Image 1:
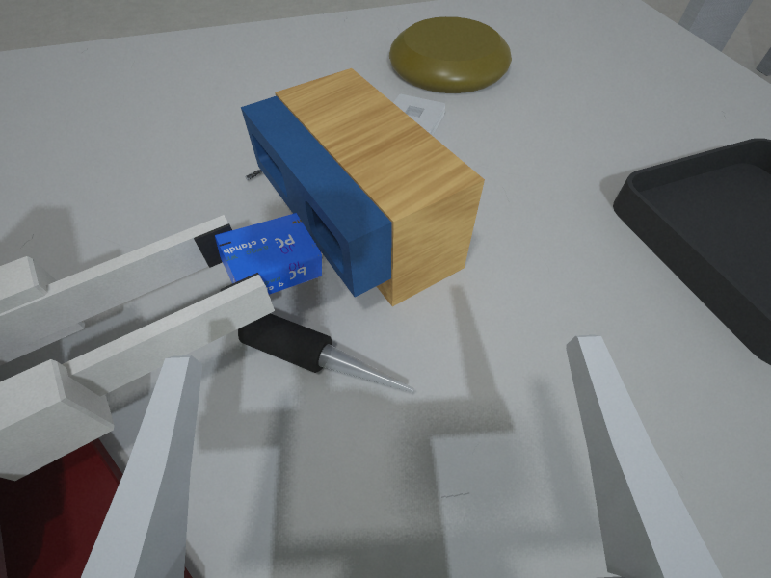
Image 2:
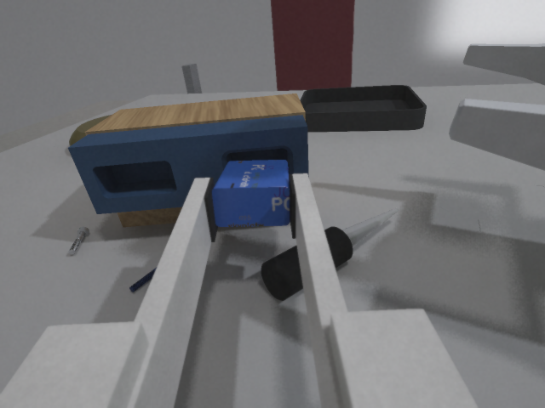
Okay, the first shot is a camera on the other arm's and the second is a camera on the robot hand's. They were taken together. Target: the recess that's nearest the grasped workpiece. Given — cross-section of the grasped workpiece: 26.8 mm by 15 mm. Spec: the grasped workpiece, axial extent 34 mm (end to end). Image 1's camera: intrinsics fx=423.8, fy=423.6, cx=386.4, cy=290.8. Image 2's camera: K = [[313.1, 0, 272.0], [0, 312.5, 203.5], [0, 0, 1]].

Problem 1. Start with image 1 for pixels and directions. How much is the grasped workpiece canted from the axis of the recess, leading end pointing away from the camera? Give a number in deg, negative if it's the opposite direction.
4
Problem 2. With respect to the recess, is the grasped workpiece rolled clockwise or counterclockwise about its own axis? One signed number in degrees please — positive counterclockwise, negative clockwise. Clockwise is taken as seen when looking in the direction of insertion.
-3
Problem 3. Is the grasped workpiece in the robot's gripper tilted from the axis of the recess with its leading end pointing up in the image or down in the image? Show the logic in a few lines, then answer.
Leading end at (308, 244)
30 mm back along its center line: (238, 266)
If it were straight, that would be at (241, 274)
The difference has a component of 9.0 px up in the image
At about 2.55 px/mm, that's 9.0 / 2.55 = 3.5 mm
Its rear end leans asin(3.5 / 30) = 7° that way, so its leading end points down in the image
=> Down
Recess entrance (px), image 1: (324, 237)
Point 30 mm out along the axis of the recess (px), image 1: (259, 266)
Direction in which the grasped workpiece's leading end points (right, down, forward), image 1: [0.86, -0.33, 0.40]
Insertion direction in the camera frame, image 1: [0.84, -0.44, 0.32]
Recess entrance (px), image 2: (258, 169)
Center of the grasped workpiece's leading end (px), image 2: (258, 176)
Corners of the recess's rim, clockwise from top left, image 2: (224, 155), (288, 149), (290, 183), (230, 188)
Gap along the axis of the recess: 7.6 mm
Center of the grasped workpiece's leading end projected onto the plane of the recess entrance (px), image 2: (258, 169)
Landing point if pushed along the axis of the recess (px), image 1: (324, 237)
